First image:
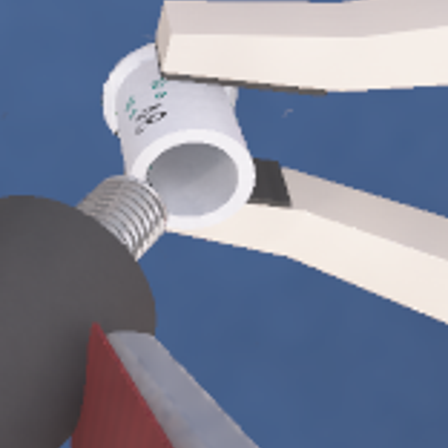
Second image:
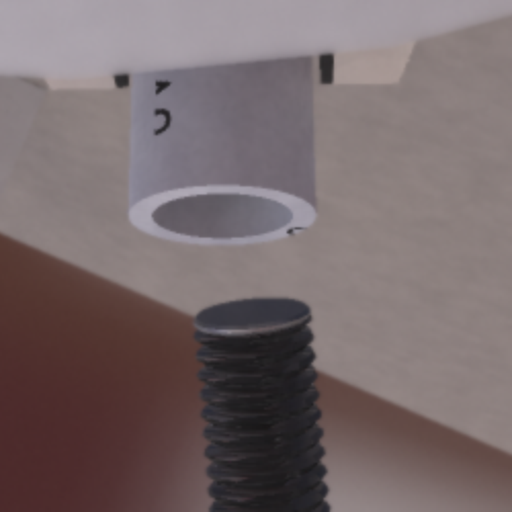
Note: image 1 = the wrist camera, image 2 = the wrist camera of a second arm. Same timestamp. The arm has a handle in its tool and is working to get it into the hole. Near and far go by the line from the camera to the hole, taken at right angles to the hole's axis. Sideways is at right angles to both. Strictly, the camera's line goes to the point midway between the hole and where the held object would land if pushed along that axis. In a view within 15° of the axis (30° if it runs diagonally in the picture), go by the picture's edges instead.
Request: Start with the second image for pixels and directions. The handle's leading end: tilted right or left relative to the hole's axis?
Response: Left

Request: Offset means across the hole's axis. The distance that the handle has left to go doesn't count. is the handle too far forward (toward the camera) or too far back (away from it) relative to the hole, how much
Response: too far back, 7.4 mm

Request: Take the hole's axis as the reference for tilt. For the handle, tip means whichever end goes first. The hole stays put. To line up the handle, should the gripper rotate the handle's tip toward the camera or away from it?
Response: Rotate the tip 28.6° away from the camera.

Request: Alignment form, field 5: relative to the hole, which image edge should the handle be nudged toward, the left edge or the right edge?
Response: Left edge
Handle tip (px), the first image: (130, 208)
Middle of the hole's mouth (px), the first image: (191, 180)
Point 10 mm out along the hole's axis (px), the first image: (202, 219)
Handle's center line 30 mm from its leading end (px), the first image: (14, 325)
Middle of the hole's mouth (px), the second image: (222, 216)
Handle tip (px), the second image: (251, 311)
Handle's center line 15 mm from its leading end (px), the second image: (268, 491)
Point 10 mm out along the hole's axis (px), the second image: (222, 342)
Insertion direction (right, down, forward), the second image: [-0.01, -0.90, 0.43]
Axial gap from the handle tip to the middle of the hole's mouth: 5.6 mm
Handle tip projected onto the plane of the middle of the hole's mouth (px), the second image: (251, 244)
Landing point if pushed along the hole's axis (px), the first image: (126, 187)
